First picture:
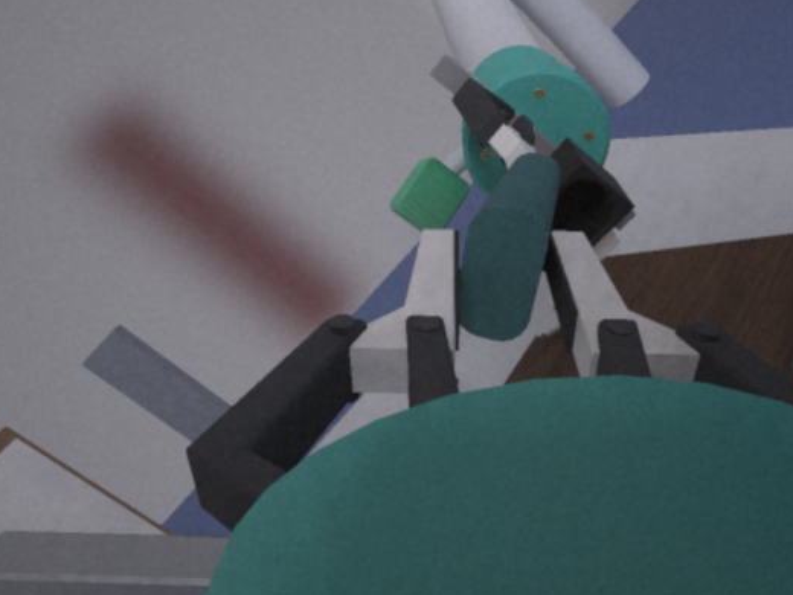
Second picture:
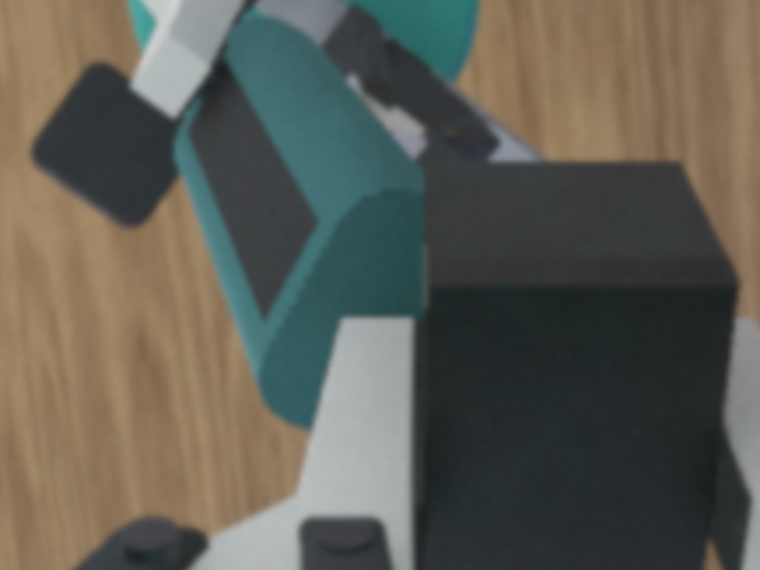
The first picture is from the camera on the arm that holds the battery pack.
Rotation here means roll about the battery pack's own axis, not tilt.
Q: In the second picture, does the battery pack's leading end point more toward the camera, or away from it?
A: Toward
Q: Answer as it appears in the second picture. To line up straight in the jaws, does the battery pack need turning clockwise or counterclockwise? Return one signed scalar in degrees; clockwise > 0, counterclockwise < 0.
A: +9
